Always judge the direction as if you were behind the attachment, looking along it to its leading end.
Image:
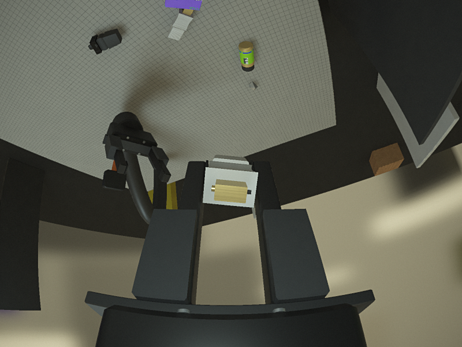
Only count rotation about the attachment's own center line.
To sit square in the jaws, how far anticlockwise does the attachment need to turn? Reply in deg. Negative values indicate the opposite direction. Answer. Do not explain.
6
